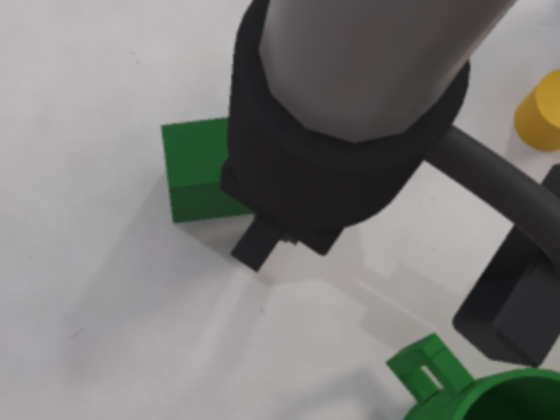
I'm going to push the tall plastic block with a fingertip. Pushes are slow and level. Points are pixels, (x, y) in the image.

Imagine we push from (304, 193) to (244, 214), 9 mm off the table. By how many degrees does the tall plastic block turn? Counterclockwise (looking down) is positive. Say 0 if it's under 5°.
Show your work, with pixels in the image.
In the image, it goes mostly left.
The center of mass is at (216, 171). Projected to the push's height, it's at (215, 185).
The push's line passes below the center of mass.
Pushing left, below the center of mass, turns it clockwise.
Answer: -42
